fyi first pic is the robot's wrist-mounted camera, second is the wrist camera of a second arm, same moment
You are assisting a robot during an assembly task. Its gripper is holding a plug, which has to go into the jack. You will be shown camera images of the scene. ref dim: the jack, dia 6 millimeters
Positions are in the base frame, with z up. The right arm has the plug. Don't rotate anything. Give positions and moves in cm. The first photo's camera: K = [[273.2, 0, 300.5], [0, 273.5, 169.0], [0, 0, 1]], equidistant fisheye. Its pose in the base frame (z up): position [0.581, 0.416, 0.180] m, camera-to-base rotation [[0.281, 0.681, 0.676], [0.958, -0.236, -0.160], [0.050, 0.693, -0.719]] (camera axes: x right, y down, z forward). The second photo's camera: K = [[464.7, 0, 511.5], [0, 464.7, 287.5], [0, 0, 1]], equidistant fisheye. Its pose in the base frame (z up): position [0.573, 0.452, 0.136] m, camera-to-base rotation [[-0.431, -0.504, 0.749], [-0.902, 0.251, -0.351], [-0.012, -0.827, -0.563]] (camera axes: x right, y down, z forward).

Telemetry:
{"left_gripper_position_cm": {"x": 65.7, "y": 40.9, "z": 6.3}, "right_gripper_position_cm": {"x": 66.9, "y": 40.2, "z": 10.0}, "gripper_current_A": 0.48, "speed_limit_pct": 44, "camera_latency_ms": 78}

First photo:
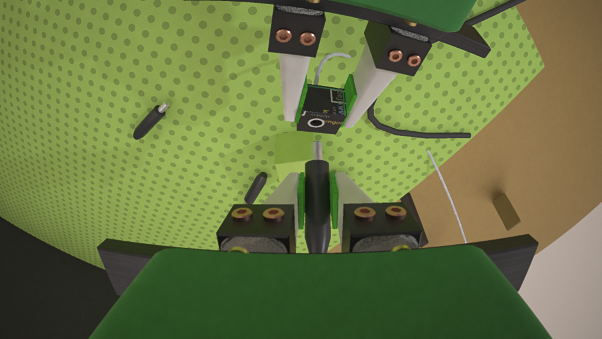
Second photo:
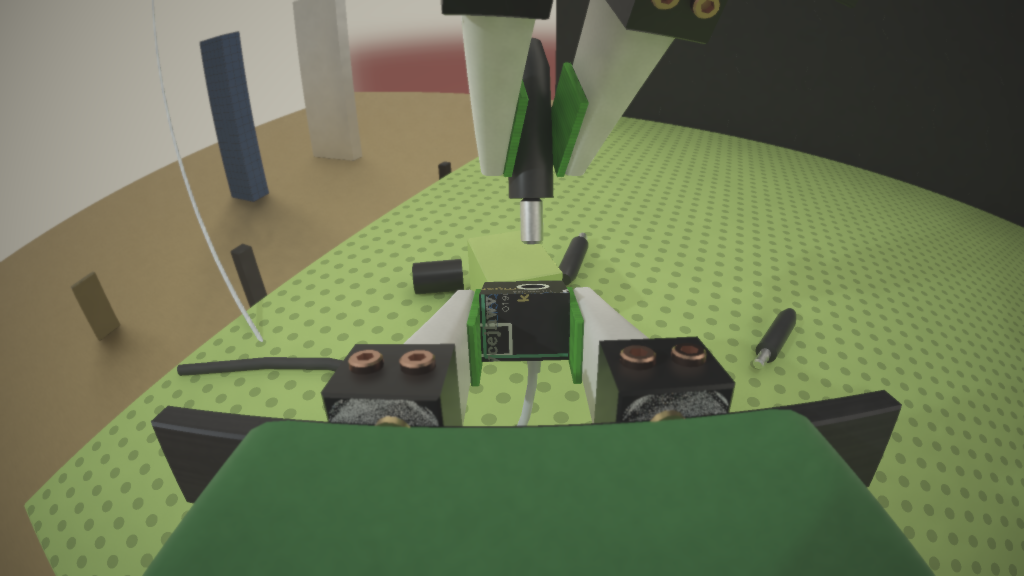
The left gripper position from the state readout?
{"x": 65.7, "y": 40.9, "z": 6.3}
